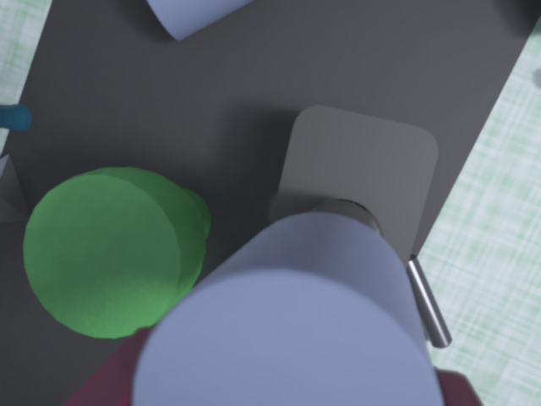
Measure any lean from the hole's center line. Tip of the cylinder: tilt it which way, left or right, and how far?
4° to the left

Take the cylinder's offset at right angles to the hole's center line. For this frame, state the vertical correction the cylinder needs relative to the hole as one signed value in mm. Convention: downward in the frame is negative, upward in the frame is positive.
-2.2 mm
